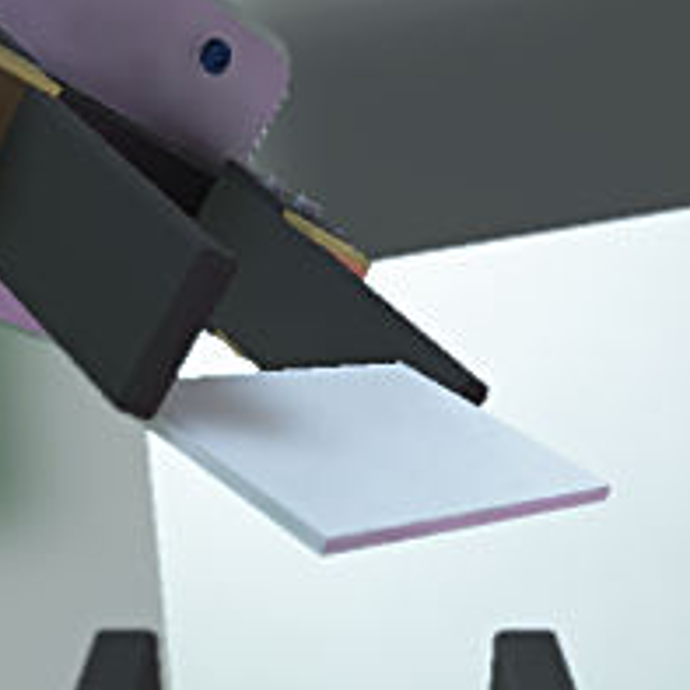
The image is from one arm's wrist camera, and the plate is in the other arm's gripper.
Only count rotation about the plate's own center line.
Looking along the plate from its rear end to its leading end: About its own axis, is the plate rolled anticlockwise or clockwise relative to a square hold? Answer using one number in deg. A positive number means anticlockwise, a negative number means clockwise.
-19
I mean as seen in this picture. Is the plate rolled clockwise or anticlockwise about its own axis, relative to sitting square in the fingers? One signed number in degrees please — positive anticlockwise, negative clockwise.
19
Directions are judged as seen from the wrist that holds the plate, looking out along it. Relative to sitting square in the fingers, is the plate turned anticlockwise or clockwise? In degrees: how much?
19° clockwise
